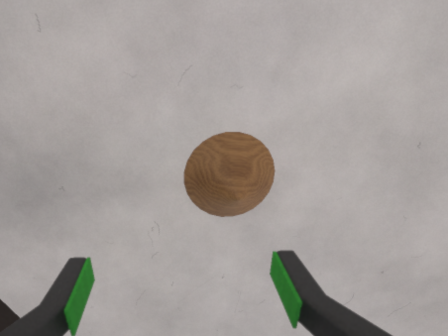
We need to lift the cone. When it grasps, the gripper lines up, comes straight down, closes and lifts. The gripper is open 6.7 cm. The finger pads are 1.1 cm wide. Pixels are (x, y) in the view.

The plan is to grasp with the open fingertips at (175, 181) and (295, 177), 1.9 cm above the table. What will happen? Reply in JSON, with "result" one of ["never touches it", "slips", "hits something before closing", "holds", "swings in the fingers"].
{"result": "slips"}
